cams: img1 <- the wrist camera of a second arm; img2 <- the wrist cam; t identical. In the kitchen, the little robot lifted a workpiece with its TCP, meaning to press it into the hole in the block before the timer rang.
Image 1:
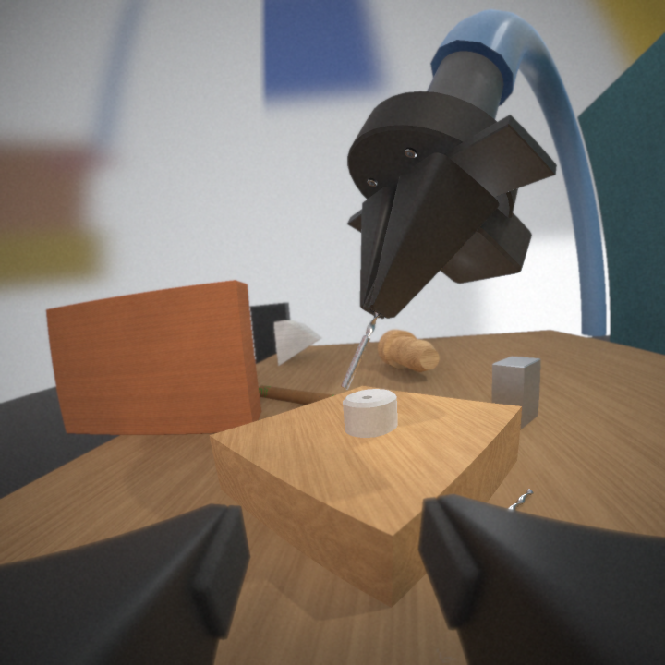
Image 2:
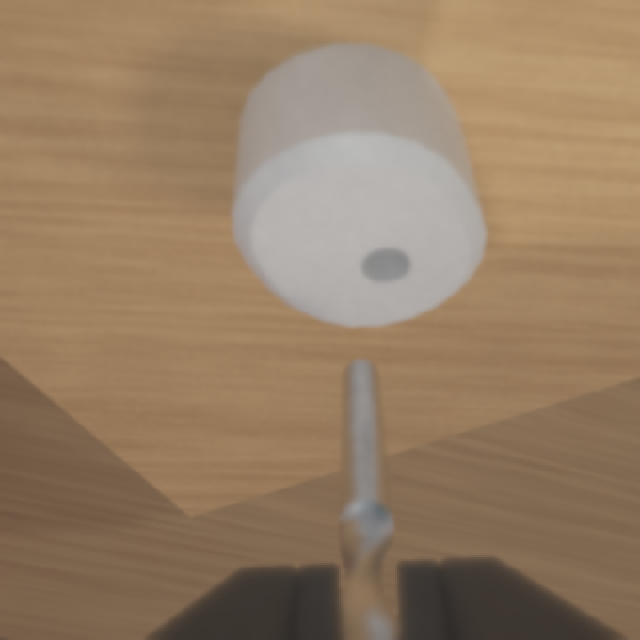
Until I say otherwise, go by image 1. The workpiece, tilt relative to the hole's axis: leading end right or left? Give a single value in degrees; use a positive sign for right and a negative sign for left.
-28
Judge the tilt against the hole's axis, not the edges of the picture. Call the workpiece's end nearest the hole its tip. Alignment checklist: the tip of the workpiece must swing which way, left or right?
right
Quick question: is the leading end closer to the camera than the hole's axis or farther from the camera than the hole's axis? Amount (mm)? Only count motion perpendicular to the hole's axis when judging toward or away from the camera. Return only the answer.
0.8 mm closer
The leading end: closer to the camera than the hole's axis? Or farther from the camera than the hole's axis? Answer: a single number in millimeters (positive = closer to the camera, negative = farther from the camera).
0.8
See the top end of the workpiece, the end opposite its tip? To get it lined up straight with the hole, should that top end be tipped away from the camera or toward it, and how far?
Toward the camera, 15 degrees.
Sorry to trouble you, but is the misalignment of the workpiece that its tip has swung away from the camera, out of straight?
No
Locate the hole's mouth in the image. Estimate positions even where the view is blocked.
x=367, y=397
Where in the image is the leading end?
x=344, y=388
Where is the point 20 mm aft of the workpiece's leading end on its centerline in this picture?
x=365, y=340
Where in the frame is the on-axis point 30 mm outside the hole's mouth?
x=361, y=320
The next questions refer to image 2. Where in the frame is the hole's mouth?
x=386, y=265
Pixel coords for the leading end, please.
x=360, y=376
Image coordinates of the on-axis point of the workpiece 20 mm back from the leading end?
x=365, y=511
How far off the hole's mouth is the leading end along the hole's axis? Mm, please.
4.6 mm
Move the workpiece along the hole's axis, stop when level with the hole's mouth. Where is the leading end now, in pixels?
x=357, y=331
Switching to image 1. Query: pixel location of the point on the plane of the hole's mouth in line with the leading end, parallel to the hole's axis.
x=344, y=399
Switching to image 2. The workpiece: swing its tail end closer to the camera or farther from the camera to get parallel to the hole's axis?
Farther
